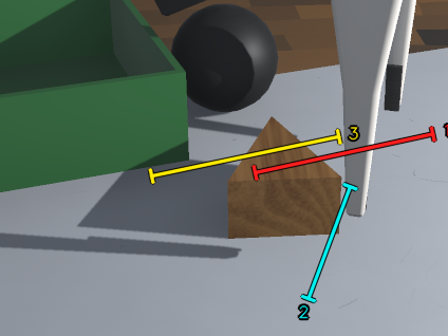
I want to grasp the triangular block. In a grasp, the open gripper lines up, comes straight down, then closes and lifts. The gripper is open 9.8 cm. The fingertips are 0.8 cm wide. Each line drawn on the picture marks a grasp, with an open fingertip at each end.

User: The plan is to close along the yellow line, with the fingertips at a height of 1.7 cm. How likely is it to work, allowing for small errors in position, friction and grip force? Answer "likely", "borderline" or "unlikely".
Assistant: likely
